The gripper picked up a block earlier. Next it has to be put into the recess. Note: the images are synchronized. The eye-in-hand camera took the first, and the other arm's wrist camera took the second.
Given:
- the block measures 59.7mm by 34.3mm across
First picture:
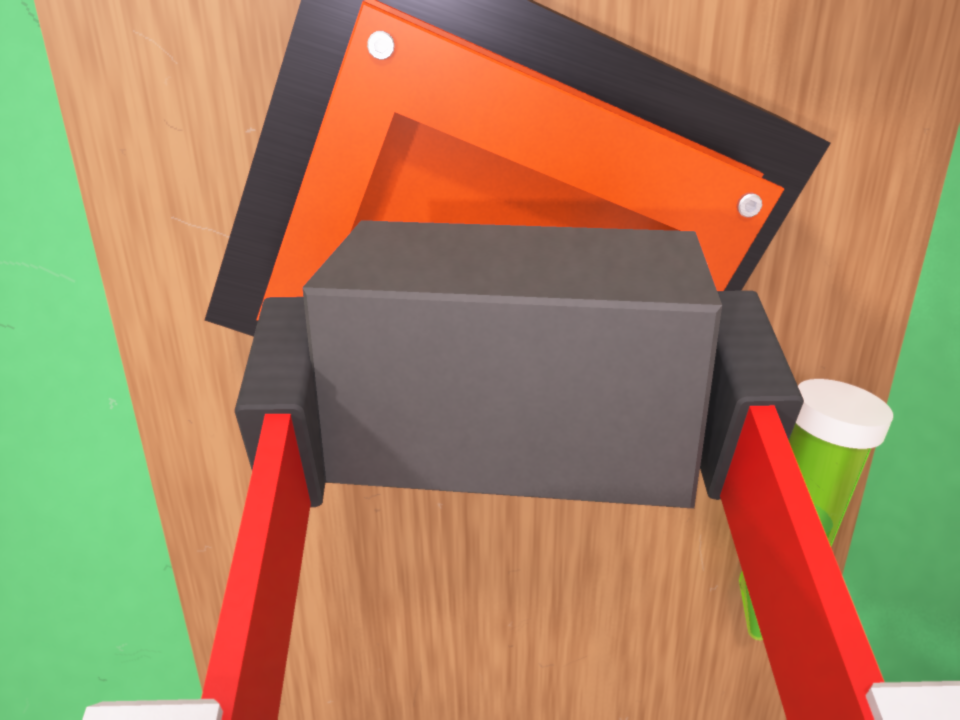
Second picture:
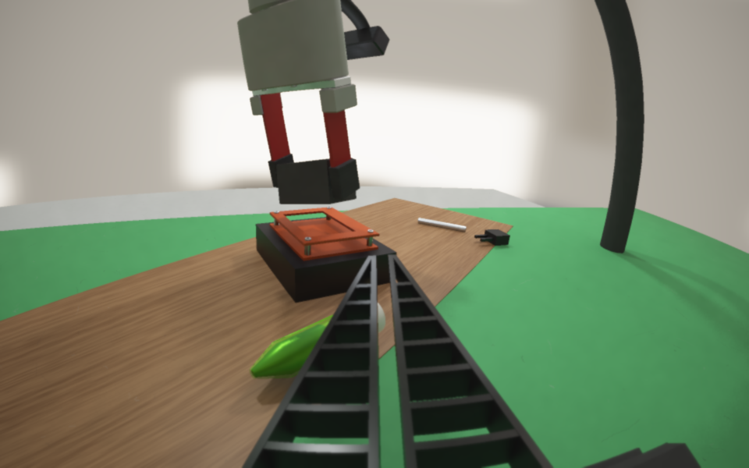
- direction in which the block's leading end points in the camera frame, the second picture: [0.06, 0.98, 0.20]
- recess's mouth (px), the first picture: (510, 268)

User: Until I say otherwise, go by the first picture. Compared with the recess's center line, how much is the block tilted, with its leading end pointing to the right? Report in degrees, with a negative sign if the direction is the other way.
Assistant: 10
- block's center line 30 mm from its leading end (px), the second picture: (314, 167)
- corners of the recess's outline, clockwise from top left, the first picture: (394, 111), (697, 237), (606, 398), (325, 299)

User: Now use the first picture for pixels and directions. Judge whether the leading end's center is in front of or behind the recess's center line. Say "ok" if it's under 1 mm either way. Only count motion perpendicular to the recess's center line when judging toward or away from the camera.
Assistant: behind

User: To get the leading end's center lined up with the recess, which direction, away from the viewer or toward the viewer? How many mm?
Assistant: toward, 1.5 mm

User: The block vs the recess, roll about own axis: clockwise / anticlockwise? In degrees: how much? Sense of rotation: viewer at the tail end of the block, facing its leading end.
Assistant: anticlockwise, 23 degrees

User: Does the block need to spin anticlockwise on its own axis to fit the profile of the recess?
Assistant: no
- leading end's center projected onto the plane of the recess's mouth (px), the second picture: (316, 222)
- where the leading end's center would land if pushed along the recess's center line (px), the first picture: (512, 275)
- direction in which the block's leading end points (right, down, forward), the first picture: [0.13, -0.44, 0.89]
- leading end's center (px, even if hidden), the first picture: (523, 312)
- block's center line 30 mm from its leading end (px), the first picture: (507, 387)
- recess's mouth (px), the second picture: (317, 222)
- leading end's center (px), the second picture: (317, 201)
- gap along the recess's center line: 18.7 mm

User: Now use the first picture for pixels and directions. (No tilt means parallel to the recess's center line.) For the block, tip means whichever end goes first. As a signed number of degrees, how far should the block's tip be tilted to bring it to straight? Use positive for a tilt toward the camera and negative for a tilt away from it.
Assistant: +4°
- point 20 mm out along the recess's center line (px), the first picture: (521, 308)

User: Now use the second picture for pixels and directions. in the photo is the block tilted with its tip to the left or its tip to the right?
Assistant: right

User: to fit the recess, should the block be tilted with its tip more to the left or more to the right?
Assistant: left

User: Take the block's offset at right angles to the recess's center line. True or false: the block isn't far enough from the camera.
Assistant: True

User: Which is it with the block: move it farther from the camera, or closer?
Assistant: Move it farther from the camera, 1.4 mm.
